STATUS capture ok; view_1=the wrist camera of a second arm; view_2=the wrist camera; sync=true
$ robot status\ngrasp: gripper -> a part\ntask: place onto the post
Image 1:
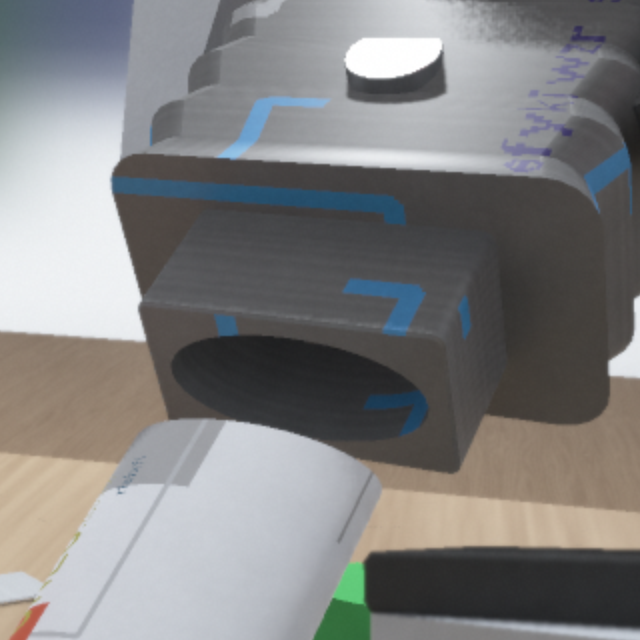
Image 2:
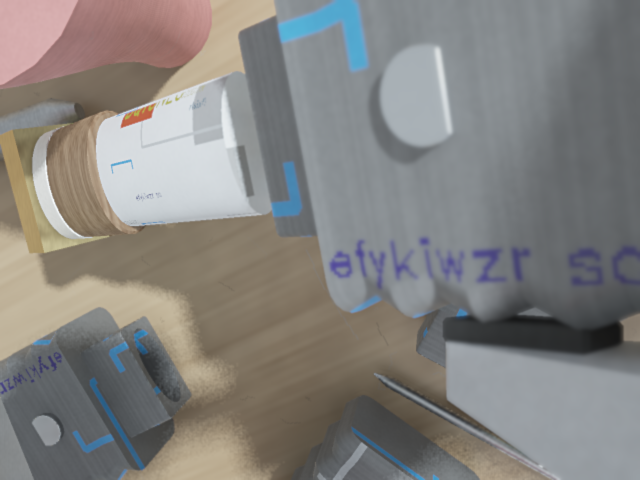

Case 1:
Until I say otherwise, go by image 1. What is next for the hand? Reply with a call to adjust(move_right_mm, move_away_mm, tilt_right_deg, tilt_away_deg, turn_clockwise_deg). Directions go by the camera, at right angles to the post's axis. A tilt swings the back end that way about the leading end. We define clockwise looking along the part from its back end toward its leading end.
adjust(0.1, -0.5, 0, 0, 0)

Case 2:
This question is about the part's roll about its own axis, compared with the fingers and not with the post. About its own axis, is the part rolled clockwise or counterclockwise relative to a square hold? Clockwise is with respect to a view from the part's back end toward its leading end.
Counterclockwise
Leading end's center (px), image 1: [294, 388]
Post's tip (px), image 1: [253, 466]
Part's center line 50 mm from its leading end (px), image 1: [468, 78]
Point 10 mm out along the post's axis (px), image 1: [297, 387]
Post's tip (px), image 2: [251, 143]
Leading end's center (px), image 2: [297, 130]
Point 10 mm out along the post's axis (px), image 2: [295, 134]
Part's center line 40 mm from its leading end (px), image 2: [584, 67]
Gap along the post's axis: 10.1 mm
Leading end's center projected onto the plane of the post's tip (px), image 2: [252, 141]
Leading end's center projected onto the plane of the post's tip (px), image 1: [250, 468]

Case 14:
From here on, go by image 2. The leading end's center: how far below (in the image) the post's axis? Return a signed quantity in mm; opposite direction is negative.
-0.4

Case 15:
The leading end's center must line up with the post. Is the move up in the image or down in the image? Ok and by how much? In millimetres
Down, 0.4 mm

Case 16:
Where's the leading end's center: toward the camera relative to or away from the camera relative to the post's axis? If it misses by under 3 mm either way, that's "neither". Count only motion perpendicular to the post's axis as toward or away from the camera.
neither
